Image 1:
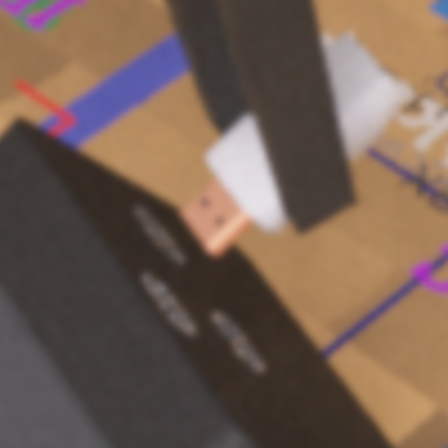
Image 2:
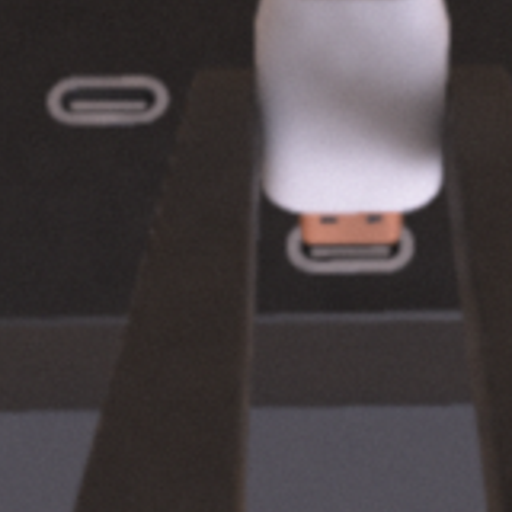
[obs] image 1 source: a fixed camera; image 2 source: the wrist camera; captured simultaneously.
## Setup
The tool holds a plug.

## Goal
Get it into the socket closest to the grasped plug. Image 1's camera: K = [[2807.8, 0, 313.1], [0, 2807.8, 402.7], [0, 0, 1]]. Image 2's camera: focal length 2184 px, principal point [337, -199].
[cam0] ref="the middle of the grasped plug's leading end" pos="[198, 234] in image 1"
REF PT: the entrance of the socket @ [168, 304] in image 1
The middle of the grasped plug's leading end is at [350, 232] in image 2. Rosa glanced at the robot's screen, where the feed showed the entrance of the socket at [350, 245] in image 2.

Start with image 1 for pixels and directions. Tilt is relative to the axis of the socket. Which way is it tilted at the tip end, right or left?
left

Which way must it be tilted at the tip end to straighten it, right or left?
right

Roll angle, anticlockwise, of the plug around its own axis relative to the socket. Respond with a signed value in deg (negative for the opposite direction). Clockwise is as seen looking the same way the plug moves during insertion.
0

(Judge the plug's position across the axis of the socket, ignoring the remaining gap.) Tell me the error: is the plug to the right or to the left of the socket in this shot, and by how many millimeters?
To the left, 3.4 millimeters

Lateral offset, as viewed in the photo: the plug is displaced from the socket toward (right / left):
Left

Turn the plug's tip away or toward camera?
away

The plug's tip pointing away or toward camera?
toward

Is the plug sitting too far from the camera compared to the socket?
No

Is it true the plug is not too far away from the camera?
Yes
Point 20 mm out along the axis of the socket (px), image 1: [277, 191]
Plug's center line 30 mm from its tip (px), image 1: [375, 67]
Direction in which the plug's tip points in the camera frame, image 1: [-0.73, 0.67, 0.15]
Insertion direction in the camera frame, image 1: [-0.69, 0.69, 0.21]
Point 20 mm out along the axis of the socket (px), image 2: [350, 105]
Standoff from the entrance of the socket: 0.99 cm
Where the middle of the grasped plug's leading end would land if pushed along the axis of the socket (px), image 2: [350, 299]
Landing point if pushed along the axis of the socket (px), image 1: [143, 290]

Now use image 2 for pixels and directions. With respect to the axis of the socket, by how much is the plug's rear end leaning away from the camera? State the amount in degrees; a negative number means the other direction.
4

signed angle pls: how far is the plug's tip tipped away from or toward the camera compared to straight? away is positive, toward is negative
-4°
